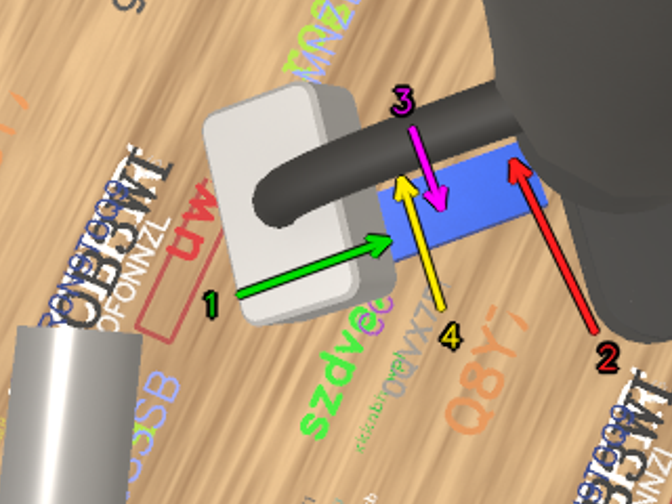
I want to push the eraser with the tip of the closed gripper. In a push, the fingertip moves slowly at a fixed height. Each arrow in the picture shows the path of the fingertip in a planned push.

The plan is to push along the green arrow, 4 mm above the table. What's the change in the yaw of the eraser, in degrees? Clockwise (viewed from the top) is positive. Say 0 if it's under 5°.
0
